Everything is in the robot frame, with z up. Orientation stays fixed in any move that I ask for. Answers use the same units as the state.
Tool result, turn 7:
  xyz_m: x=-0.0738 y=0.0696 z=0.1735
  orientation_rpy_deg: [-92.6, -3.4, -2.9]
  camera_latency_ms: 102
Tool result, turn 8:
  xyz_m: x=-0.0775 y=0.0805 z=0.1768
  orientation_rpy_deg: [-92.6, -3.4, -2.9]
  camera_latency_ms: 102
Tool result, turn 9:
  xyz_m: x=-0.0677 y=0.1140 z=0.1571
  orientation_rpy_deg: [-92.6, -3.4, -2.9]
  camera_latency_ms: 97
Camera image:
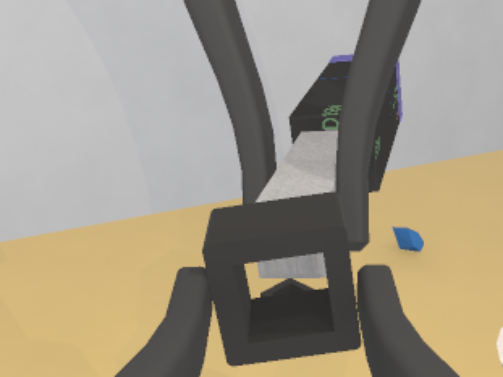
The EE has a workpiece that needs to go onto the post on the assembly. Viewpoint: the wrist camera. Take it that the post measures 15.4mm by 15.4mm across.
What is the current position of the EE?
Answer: x=-0.0677 y=0.1140 z=0.1571
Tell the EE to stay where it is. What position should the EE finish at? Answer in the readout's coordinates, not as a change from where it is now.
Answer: x=-0.0677 y=0.1140 z=0.1571
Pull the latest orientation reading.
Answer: [-92.6, -3.4, -2.9]
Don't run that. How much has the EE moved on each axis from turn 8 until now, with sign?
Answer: x=0.0098 y=0.0335 z=-0.0197
